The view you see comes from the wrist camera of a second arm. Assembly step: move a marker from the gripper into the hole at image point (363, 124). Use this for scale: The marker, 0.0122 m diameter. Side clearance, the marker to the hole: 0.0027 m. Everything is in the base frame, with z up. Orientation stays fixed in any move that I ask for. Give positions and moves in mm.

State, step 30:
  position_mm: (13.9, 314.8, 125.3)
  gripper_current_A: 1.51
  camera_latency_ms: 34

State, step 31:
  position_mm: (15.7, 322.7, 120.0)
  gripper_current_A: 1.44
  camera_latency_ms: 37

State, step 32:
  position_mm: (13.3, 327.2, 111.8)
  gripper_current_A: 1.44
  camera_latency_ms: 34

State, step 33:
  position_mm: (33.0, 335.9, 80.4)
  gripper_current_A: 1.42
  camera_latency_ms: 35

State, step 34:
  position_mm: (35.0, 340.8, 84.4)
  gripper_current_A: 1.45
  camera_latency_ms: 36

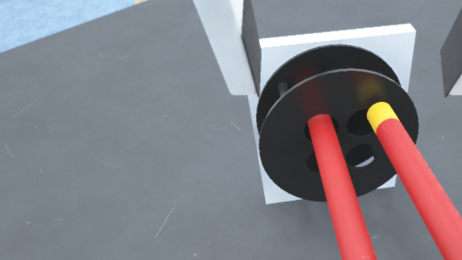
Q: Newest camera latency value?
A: 36 ms
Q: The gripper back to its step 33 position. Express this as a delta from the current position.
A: (-2.0, -4.9, -4.0)
